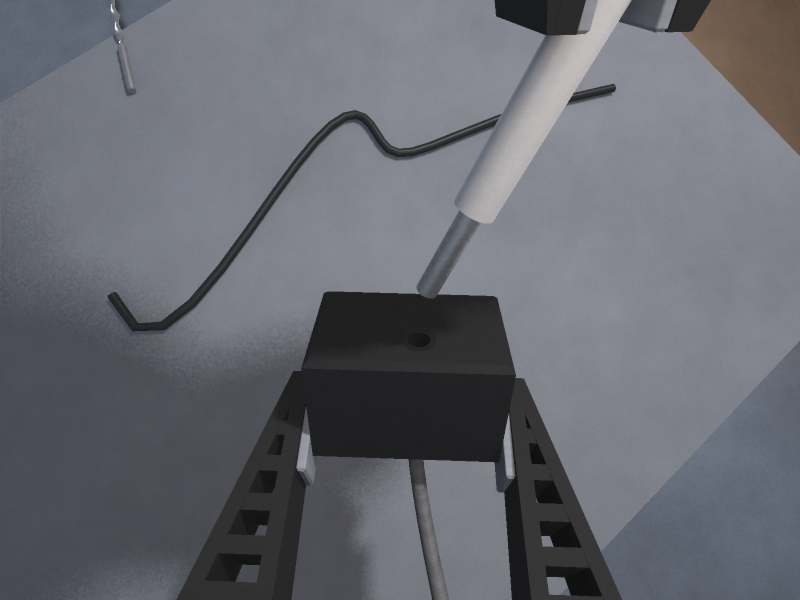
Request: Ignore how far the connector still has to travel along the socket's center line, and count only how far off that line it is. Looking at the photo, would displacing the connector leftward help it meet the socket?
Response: Yes
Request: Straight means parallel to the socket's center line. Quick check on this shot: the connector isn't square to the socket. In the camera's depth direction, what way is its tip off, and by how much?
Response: Away from the camera, 3°
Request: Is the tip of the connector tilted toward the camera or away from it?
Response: away
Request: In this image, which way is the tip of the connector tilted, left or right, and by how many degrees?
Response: Left, 23 degrees
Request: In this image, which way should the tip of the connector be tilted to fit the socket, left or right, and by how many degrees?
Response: Right, 23 degrees
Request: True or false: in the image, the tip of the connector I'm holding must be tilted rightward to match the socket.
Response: True
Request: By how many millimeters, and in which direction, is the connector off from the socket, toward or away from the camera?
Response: 2.3 mm toward the camera
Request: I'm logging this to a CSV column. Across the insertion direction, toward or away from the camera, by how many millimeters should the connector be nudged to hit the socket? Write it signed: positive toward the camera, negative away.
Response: -2.3
